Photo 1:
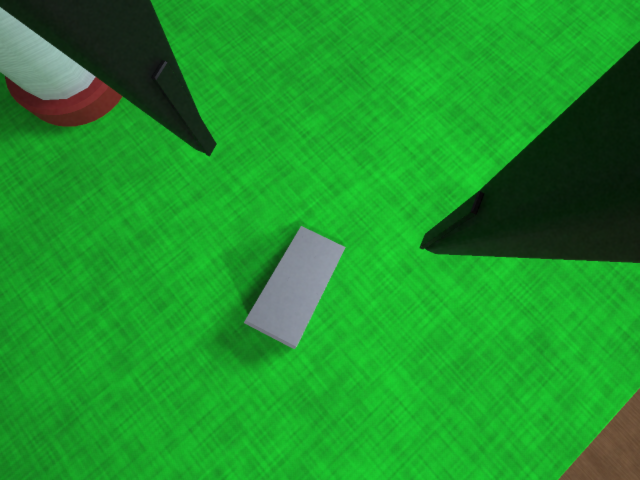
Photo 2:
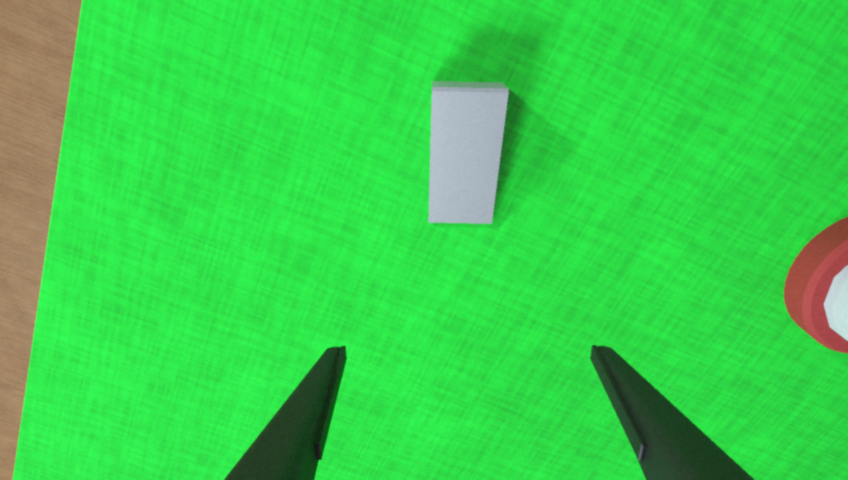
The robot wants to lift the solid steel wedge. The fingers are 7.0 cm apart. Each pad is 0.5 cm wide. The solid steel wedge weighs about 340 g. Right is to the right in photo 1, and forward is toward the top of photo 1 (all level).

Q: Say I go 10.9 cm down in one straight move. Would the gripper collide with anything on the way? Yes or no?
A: No
